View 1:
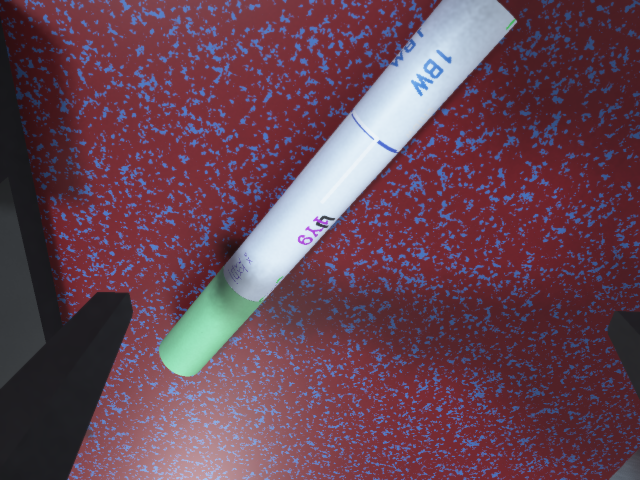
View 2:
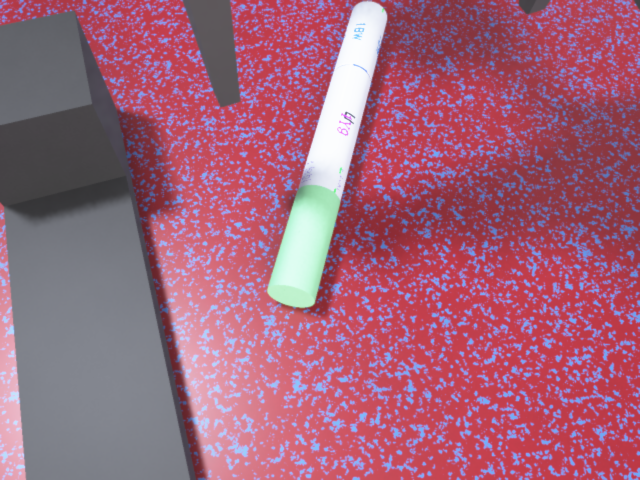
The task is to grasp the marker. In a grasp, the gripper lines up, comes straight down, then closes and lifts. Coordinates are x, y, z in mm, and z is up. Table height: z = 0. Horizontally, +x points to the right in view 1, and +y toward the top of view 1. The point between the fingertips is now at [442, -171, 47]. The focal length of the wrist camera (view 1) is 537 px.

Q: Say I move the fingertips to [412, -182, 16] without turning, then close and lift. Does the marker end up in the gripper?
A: No.

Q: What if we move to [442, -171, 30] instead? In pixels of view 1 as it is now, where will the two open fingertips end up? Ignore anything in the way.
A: [153, 259] and [581, 275]
